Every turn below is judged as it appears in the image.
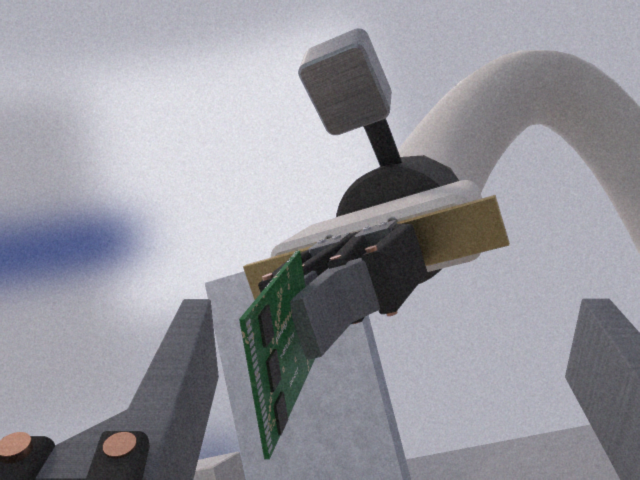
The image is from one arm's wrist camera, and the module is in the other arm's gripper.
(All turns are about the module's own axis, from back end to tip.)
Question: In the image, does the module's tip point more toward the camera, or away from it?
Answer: toward

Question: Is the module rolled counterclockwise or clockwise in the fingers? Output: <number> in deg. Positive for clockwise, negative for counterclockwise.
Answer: 12
